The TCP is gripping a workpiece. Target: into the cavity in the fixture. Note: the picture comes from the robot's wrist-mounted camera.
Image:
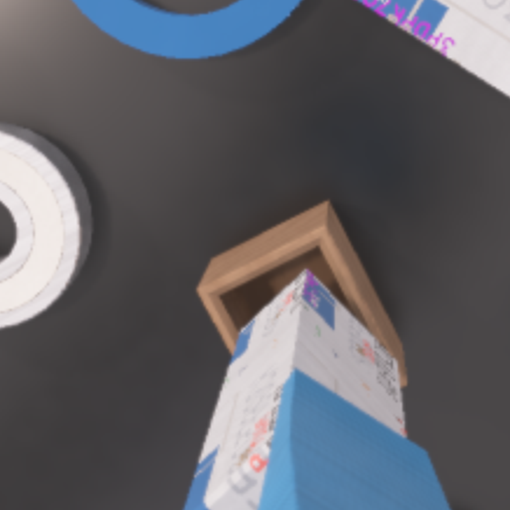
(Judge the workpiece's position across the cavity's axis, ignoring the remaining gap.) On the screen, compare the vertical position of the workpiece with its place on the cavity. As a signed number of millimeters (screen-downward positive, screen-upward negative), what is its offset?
+0.6 mm

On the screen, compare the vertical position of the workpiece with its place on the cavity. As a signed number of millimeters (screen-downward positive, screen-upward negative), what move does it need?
-0.6 mm

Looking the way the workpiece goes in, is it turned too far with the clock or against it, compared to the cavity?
Against it

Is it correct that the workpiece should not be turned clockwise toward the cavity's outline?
No

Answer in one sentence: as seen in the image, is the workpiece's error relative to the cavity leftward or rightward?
Its error is rightward.

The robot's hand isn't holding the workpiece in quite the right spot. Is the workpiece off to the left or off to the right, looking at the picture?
It's off to the right.

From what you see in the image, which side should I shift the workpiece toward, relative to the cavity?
The left
